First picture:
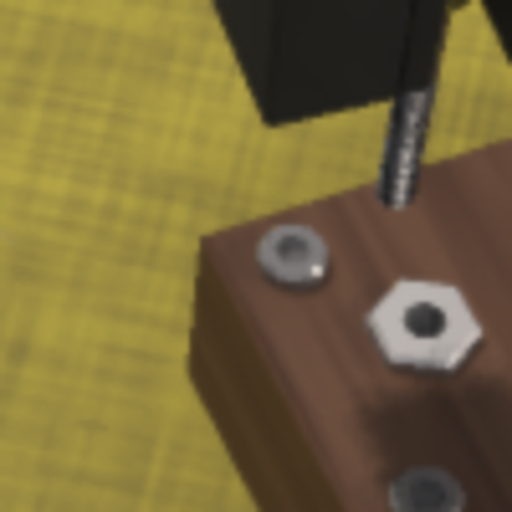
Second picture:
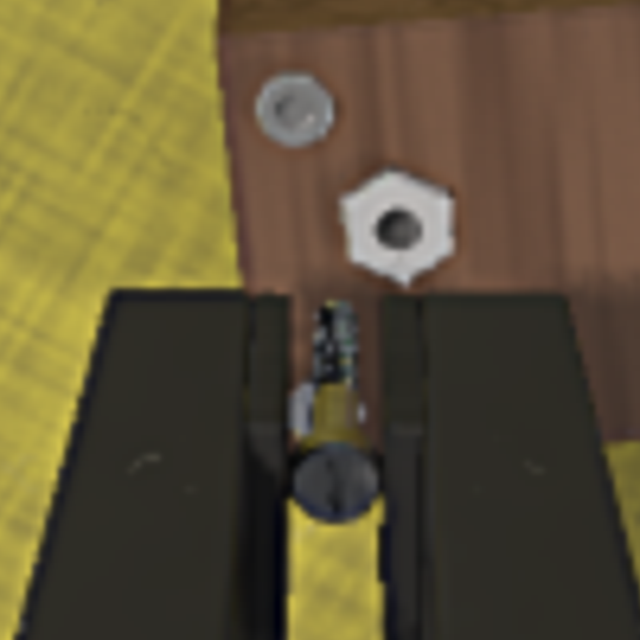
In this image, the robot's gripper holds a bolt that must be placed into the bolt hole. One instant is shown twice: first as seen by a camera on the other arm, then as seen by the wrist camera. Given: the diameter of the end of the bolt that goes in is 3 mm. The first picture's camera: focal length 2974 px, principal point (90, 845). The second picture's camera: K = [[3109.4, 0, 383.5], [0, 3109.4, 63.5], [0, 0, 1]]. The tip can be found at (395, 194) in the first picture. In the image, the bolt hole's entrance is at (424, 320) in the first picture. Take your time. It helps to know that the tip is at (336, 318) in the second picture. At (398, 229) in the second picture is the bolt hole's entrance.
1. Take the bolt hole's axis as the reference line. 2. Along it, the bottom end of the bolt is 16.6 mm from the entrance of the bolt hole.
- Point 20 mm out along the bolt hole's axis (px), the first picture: (461, 153)
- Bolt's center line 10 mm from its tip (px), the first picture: (412, 102)
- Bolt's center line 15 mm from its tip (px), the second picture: (336, 416)
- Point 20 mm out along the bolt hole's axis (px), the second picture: (402, 344)
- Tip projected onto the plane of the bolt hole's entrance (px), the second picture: (337, 225)
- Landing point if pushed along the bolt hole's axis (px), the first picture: (369, 330)
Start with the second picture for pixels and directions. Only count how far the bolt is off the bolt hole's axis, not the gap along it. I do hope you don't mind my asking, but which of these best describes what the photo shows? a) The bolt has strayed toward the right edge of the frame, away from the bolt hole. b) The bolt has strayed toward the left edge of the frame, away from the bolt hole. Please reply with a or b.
b
